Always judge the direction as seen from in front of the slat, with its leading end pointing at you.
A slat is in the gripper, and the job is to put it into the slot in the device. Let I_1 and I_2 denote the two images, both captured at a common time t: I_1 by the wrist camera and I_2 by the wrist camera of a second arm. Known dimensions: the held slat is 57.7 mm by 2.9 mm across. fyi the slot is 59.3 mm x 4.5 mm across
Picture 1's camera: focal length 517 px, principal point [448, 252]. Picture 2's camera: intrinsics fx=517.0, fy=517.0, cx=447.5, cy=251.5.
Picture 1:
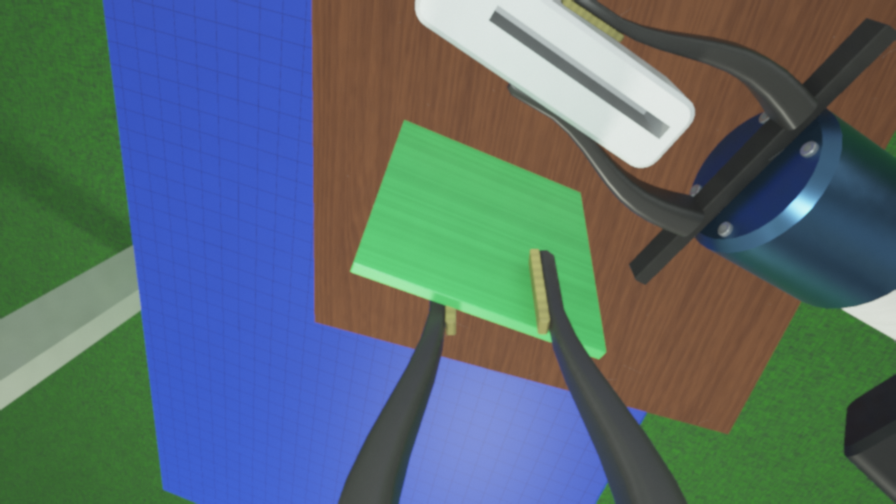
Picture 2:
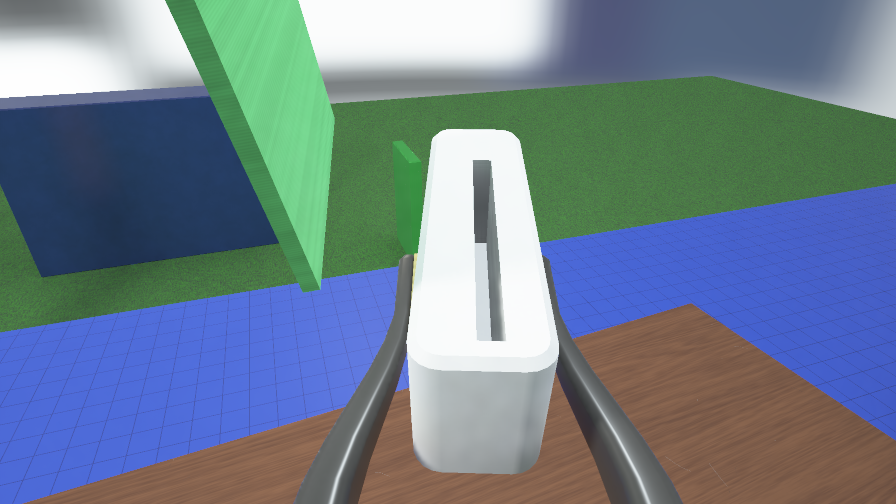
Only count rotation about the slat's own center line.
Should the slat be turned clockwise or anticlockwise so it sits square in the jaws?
clockwise

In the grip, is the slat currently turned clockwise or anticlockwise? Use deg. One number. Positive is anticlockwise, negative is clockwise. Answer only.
+24
